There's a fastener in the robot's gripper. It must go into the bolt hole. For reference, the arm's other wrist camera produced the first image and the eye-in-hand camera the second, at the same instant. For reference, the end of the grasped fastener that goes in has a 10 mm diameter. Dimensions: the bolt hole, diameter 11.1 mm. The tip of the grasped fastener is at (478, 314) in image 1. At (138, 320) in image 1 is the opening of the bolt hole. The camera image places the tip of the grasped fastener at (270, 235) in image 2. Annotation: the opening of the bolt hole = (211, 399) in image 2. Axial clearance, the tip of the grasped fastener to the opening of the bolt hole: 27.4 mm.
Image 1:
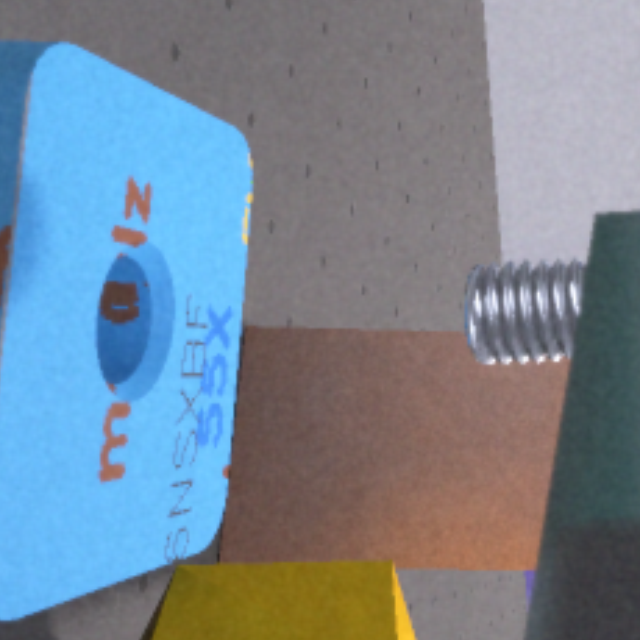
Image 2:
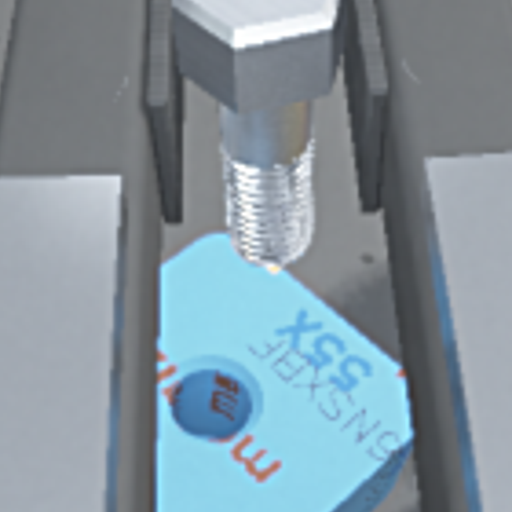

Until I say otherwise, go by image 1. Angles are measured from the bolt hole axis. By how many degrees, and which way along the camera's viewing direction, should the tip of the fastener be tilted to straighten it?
6° toward the camera
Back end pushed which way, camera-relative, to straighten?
Away from the camera.
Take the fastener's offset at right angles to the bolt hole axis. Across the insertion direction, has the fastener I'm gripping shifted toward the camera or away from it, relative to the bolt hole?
It has shifted away from the camera.
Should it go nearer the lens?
Yes
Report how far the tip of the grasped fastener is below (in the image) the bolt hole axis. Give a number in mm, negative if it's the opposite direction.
-1.4
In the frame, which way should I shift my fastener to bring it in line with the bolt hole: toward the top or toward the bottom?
bottom
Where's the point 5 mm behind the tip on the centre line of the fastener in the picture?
(530, 311)
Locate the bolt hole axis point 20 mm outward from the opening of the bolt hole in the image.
(373, 327)
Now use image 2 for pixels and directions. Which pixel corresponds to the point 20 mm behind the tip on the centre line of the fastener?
(265, 123)
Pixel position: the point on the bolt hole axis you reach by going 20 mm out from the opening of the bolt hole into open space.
(222, 319)
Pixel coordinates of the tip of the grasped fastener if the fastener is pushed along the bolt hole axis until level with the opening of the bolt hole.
(248, 354)
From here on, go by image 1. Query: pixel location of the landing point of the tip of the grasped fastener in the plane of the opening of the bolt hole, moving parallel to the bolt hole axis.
(184, 306)
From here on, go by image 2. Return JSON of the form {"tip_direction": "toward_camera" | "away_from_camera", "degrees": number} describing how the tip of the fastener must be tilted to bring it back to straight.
{"tip_direction": "toward_camera", "degrees": 2}
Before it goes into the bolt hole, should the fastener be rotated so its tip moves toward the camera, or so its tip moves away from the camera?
It should be rotated so its tip moves toward the camera.
